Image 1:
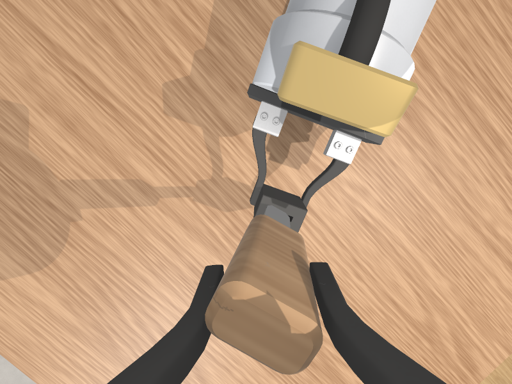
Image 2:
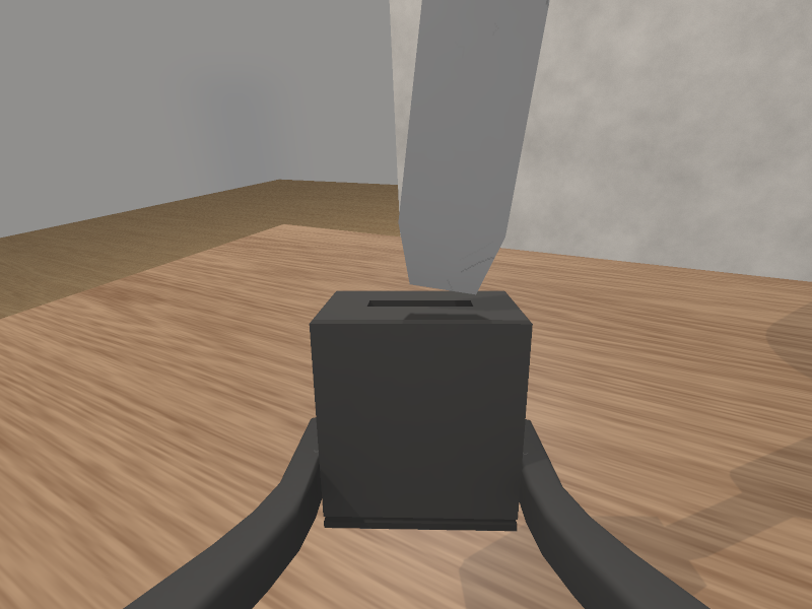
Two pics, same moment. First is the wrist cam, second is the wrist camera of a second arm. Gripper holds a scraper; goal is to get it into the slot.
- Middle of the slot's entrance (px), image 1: (280, 215)
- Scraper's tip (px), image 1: (278, 209)
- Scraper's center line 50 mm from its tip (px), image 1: (274, 238)
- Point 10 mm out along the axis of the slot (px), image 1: (281, 221)
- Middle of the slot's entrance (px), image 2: (420, 303)
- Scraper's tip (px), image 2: (442, 288)
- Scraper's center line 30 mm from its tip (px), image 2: (480, 31)
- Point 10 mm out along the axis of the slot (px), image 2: (420, 233)
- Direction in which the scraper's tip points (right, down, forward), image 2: [-0.11, 0.94, 0.31]
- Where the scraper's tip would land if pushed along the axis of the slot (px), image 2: (442, 310)
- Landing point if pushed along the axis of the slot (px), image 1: (277, 208)
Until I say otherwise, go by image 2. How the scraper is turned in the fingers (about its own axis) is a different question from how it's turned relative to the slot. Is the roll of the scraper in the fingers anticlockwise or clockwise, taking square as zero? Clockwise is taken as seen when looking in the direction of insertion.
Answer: Clockwise
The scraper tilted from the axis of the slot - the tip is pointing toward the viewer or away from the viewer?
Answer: Away
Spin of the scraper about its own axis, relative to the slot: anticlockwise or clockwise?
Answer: Clockwise
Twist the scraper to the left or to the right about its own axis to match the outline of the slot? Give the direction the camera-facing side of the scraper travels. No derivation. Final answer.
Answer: Right
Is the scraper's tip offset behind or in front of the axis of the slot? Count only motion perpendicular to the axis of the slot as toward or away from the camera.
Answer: In front
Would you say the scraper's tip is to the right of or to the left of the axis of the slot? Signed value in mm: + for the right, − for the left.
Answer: 3.1
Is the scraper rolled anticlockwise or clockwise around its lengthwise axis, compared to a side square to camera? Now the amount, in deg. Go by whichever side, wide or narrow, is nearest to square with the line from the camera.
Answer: Clockwise, 2.7 degrees
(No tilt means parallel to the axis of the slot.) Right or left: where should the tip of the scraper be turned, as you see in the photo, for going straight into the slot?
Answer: right
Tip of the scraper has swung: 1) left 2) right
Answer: 1
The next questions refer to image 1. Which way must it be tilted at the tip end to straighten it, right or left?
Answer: left
